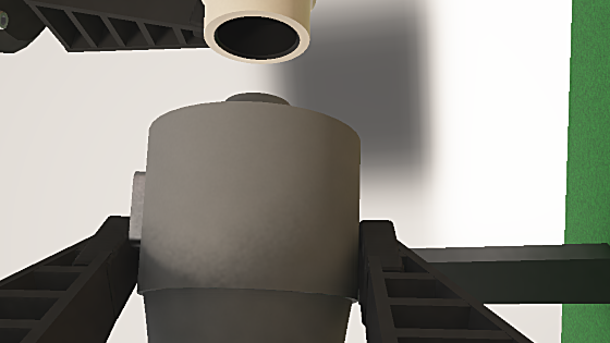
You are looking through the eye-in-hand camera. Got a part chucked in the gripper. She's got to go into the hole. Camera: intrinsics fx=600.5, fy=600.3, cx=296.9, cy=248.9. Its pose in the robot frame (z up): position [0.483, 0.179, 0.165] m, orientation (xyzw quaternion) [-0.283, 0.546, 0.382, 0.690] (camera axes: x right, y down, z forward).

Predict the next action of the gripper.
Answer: Shift the part 0.6 mm left. Then guide it straight in.

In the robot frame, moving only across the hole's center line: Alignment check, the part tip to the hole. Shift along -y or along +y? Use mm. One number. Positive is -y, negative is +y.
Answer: 0.5

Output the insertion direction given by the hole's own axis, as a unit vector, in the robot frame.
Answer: [0.91, -0.41, -0.01]

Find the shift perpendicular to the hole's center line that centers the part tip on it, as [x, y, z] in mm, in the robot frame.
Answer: [-0.2, -0.5, 0.5]

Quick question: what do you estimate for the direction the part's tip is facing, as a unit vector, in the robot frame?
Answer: [0.91, -0.41, -0.02]

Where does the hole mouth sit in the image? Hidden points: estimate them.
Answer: (257, 39)

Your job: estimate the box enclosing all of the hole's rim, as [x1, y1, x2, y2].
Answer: [217, 18, 296, 58]

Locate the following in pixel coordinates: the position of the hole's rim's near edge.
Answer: (257, 18)

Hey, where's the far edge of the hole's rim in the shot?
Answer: (256, 58)

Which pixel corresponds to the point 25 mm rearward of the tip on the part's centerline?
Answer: (252, 208)

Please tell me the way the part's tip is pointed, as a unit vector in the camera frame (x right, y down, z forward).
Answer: [0.03, -0.99, 0.16]

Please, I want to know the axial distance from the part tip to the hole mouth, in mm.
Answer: 16.8

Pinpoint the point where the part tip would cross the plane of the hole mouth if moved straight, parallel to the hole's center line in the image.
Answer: (259, 40)

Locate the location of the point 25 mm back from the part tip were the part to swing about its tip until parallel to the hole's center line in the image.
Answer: (254, 209)

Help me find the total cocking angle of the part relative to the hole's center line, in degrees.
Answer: 1
